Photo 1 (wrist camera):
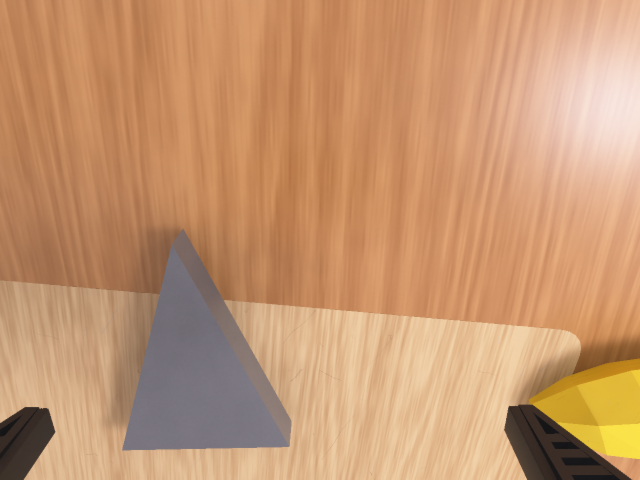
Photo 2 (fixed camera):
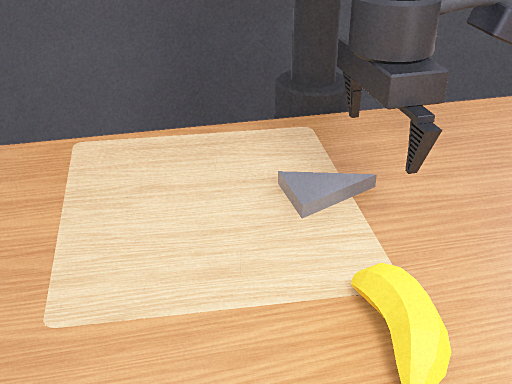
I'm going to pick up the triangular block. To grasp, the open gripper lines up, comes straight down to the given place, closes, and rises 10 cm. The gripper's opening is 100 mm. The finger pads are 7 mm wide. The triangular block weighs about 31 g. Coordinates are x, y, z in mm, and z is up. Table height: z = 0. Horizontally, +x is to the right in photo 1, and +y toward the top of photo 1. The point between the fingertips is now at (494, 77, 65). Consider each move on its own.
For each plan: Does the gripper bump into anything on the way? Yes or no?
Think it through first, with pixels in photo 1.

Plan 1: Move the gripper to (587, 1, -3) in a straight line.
Path of the gripper's tip: (278, 418) to (521, 439)
Height above the table: 65 mm to -3 mm
After 78 mm, a finger hits the banana at (621, 424).
Answer: Yes

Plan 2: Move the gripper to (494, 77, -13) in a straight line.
Path of the gripper's tip: (278, 418) to (295, 263)
Height above the table: 65 mm to -13 mm
After 66 mm, a finger hits the table at (443, 286).
Answer: Yes
